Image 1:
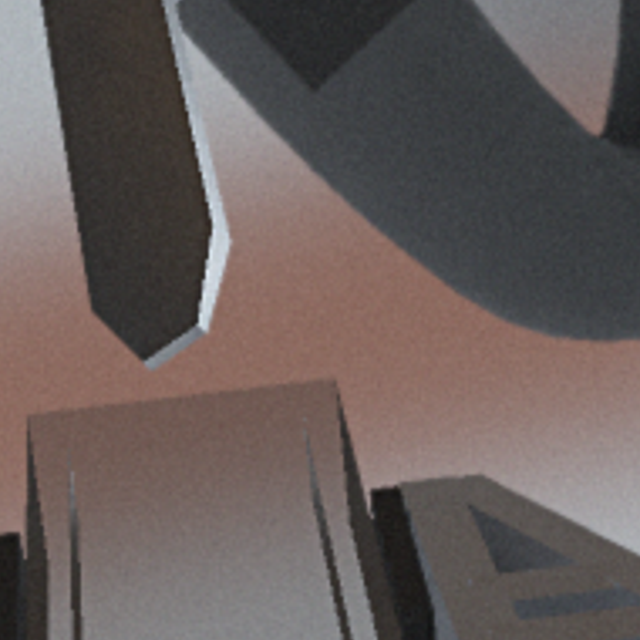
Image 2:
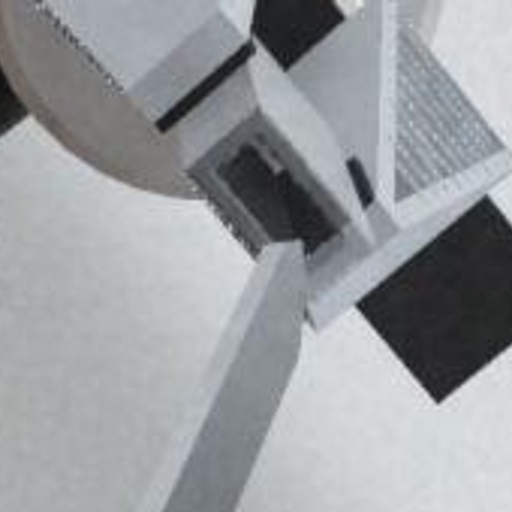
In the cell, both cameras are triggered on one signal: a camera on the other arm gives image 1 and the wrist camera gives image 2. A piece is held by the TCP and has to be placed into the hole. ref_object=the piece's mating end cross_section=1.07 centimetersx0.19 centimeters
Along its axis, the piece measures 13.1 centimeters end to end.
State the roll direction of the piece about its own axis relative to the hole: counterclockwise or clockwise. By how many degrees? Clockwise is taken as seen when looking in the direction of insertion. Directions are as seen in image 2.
33° clockwise

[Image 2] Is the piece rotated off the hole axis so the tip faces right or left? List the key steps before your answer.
Tip at (299, 264)
30 mm back along its center line: (231, 415)
If it were straight, that would be at (326, 364)
The difference has a component of 93.3 px left
At about 12.25 px/mm, that's 93.3 / 12.25 = 7.6 mm
Its tail end leans asin(7.6 / 30) = 15° that way, so its tip points right
So: right

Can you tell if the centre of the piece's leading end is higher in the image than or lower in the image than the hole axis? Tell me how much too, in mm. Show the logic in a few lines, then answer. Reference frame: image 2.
Tip at (299, 264), hole at (281, 209)
Gap along the axis ≈ 20.7 mm
Pushed straight in, it lands at (283, 207)
Its miss has a component of 2.6 px toward the top of the picture
Scale that way ≈ 10.19 px/mm
Offset = 2.6 / 10.19 = 0.3 mm
So: 0.3 mm higher

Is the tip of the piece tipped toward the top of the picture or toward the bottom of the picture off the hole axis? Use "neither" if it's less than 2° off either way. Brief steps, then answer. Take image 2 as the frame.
Tip at (299, 264)
30 mm back along its center line: (231, 415)
If it were straight, that would be at (326, 364)
The difference has a component of 55.9 px toward the bottom of the picture
At about 11.9 px/mm, that's 55.9 / 11.9 = 4.7 mm
Its tail end leans asin(4.7 / 30) = 9° that way, so its tip points toward the top of the picture
So: up
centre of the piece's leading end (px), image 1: (174, 348)
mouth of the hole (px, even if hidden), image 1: (190, 466)
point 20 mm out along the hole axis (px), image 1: (175, 347)
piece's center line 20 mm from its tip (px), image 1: (141, 178)
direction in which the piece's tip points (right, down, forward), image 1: [0.19, 0.64, -0.74]
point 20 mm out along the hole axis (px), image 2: (296, 264)
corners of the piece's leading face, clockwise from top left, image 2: (291, 239), (301, 239), (307, 287), (296, 288)
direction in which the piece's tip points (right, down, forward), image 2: [0.22, -0.58, 0.78]
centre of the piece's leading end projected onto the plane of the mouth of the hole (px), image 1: (189, 471)
